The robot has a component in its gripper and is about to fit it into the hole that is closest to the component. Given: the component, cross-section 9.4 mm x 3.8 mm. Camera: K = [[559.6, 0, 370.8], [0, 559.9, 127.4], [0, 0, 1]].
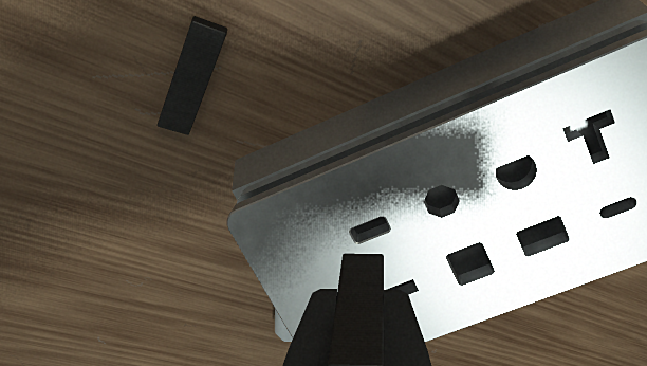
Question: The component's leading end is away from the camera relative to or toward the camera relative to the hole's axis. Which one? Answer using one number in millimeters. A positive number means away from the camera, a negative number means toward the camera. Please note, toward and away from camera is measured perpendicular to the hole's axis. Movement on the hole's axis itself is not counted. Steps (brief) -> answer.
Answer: Tip at (363, 260), hole at (369, 230)
Gap along the axis ≈ 23.4 mm
Pushed straight in, it lands at (366, 214)
Its miss has a component of 15.8 px toward the camera
Scale that way ≈ 3.35 px/mm
Offset = 15.8 / 3.35 = 4.7 mm
Answer: -4.7
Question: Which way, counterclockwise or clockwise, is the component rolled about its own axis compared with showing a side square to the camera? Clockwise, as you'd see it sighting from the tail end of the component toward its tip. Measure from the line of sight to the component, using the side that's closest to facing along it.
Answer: counterclockwise
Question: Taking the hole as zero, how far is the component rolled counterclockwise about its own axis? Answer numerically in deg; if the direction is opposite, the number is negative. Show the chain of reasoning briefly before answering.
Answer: Across its tip, its midline runs from (342, 260) to (383, 260)
Matched to the hole, that would run from (344, 267) to (381, 252)
So it's rolled about 25° clockwise
Answer: -25
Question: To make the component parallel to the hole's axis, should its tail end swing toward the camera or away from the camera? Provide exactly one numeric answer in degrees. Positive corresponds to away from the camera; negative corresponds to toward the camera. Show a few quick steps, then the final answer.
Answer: If it were straight, the component would be seen about 31° from end-on
It's seen about 31° from end-on
Its tail end leans 31 - 31 = 0°
Answer: 0
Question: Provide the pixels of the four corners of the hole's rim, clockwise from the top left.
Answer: (349, 230), (383, 216), (390, 230), (356, 244)
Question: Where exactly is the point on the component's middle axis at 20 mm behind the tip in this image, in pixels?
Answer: (359, 314)
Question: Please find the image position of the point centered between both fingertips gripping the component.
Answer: (360, 293)
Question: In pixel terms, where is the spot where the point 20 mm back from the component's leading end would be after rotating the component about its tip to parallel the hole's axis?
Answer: (359, 314)
